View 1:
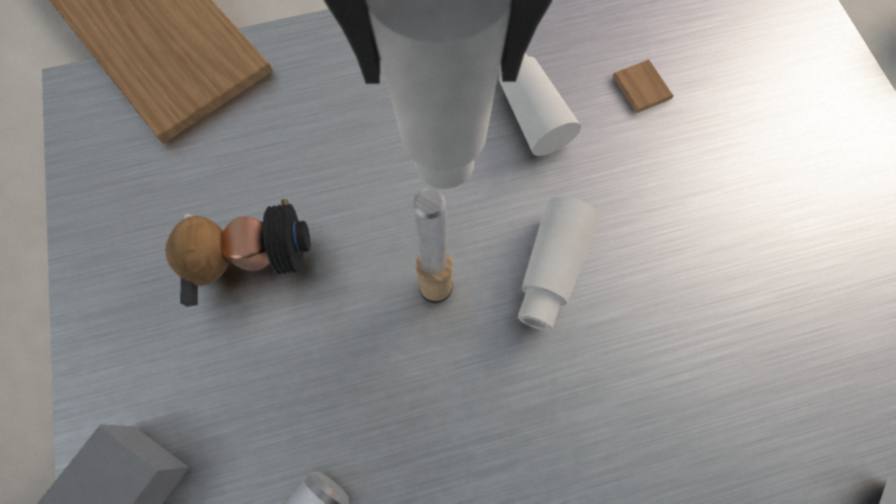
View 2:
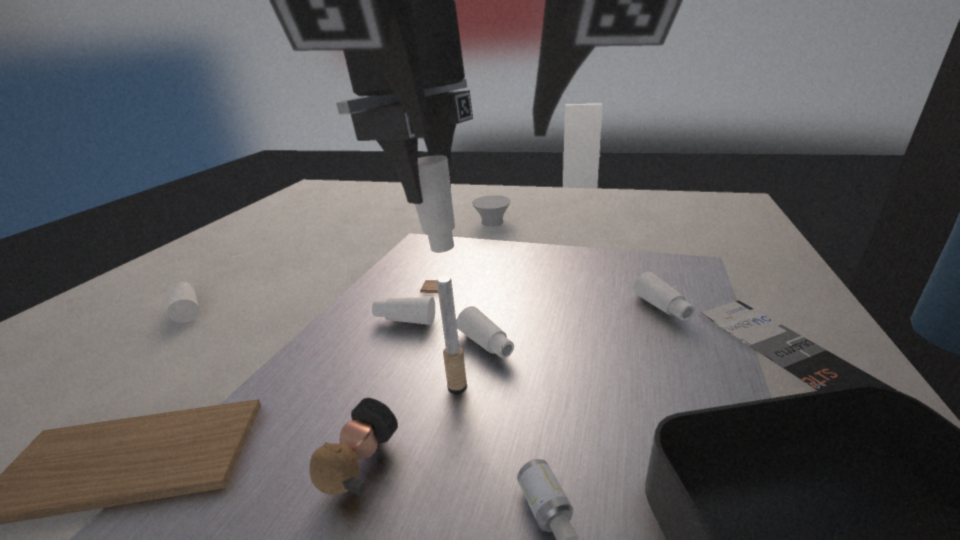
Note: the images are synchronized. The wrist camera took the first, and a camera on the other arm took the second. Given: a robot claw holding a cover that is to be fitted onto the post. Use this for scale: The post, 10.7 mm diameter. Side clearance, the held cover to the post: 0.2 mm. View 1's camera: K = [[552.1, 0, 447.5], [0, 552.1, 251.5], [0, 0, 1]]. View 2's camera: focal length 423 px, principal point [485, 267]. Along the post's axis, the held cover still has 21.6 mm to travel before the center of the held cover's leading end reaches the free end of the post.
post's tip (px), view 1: [429, 201]
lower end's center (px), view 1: [444, 164]
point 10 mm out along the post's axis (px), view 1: [428, 188]
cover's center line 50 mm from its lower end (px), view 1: [440, 25]
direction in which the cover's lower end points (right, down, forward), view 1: [0.01, 0.41, 0.91]
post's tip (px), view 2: [443, 279]
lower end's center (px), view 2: [442, 247]
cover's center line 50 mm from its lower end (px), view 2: [428, 176]
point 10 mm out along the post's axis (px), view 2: [442, 266]
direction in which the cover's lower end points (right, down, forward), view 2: [0.14, 0.89, 0.44]
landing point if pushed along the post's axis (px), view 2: [446, 275]
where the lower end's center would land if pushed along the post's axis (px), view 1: [445, 196]

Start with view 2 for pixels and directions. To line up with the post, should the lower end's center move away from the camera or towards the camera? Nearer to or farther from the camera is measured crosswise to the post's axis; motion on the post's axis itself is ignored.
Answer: towards

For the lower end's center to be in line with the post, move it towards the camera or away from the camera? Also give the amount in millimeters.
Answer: towards, 5.0 mm

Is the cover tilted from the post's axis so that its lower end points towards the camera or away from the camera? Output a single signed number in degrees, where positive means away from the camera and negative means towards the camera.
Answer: -3

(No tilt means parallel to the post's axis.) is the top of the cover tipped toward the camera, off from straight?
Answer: no

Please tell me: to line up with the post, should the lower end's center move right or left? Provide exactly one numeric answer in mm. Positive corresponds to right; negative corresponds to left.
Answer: -1.8

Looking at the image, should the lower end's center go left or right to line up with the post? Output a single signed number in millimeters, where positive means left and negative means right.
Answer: +1.8

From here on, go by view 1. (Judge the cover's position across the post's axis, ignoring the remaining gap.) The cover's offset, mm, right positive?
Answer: 5.1 mm

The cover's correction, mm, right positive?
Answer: -5.1 mm
